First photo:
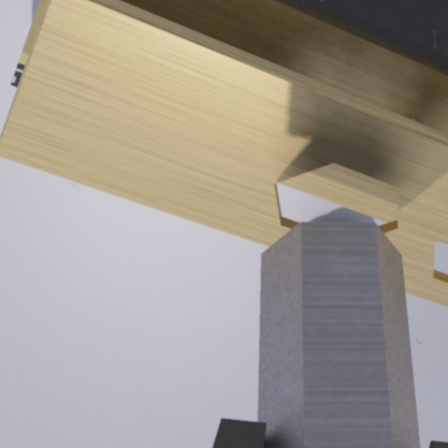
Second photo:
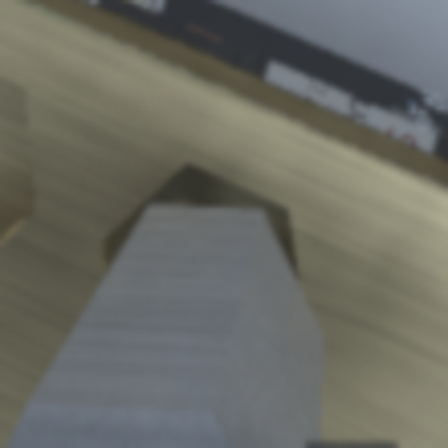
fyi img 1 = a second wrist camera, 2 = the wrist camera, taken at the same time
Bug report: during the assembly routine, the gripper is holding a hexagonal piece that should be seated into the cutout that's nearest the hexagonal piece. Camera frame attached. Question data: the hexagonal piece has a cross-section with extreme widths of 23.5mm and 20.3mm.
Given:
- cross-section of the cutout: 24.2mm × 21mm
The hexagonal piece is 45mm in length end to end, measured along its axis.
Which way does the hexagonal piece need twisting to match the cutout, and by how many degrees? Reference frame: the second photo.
Clockwise, 21°
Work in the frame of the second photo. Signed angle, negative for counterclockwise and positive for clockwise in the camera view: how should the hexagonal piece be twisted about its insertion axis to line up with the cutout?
21°
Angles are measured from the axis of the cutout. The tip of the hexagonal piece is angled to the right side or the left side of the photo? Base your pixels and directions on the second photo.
It is angled to the right side.
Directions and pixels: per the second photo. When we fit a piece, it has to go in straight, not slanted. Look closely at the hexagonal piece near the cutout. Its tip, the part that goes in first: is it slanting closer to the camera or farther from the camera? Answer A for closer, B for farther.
B
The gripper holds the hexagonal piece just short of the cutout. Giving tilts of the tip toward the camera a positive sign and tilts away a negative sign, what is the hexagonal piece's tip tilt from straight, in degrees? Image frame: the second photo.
-3°
